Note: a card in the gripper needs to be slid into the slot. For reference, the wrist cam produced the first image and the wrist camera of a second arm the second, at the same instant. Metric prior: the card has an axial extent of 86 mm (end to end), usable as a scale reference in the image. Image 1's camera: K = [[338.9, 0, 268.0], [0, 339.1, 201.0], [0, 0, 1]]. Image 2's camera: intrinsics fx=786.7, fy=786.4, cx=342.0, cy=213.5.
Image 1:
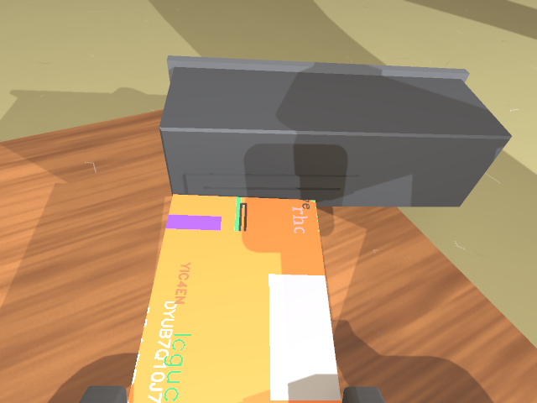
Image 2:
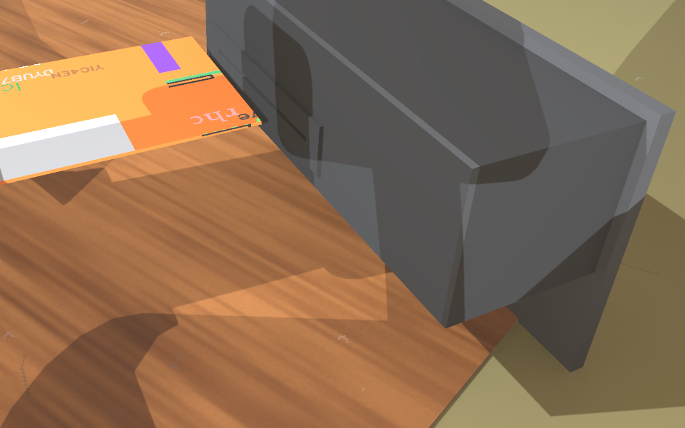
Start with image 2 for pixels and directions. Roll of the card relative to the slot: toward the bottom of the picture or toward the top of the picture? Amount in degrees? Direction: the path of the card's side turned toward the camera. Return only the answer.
0°
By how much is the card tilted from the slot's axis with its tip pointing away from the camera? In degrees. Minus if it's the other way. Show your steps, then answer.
If it were straight, the card would be seen about 70° from end-on
It's seen about 74° from end-on
Its tail end leans 74 - 70 = 4° further from the camera, so its tip points nearer to the camera
Final answer: -4
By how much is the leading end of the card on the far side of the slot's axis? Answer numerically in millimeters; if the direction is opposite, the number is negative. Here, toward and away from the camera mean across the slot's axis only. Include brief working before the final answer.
Image 2: tip at [224, 76], slot at [258, 91]
Image 1: tip at [245, 197], slot at [273, 188]
Let g be the gap along the axis, d the offset away from image 2's camera, and s the offset downward in image 2
s ≈ -5.5 mm
In image 2 it looks 8.4 mm out along the axis: 0.92 g + 0.38 d + 0.01 s = 8.4
In image 1 it looks -11.1 mm across the axis (right is positive): -0.94 d + 0.34 s = -11.1
Solving: g = 5.1 mm, d = 9.8 mm
Final answer: 9.8
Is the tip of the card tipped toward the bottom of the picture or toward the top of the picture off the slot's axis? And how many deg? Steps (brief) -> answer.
Tip at [224, 76]
50 mm back along its center line: [35, 114]
If it were straight, that would be at [35, 109]
The difference has a component of 5.1 px toward the bottom of the picture
At about 4.12 px/mm, that's 5.1 / 4.12 = 1.2 mm
Its tail end leans asin(1.2 / 50) = 1° that way, so its tip points toward the top of the picture
Final answer: up, 1°
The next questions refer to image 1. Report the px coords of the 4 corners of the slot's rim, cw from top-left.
[206, 186], [338, 187], [337, 190], [206, 189]
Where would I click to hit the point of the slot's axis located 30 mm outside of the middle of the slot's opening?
[280, 252]
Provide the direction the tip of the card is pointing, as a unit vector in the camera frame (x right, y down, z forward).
[-0.01, -0.78, 0.63]
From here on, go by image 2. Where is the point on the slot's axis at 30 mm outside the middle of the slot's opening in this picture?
[149, 111]
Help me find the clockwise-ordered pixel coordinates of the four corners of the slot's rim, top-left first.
[220, 49], [304, 135], [304, 140], [220, 54]
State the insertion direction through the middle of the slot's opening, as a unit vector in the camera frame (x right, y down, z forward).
[0.86, -0.24, 0.44]
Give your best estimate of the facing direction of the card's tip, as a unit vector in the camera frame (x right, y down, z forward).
[0.89, -0.26, 0.37]
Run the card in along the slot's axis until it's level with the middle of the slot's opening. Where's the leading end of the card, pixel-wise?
[241, 73]
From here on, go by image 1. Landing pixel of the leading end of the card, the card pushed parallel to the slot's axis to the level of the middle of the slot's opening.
[244, 188]
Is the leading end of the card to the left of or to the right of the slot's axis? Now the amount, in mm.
left, 11.2 mm
